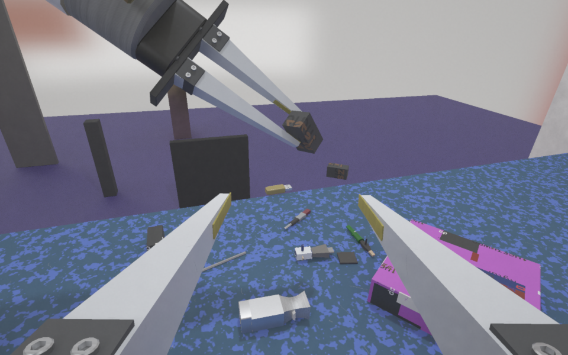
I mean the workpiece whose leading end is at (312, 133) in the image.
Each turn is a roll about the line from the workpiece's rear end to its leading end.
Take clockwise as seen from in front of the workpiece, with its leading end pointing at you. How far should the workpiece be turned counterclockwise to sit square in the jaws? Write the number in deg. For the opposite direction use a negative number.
4
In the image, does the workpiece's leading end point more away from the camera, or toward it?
Toward
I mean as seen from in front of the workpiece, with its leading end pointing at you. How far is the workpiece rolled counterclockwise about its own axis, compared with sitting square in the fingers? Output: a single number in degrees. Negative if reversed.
-4
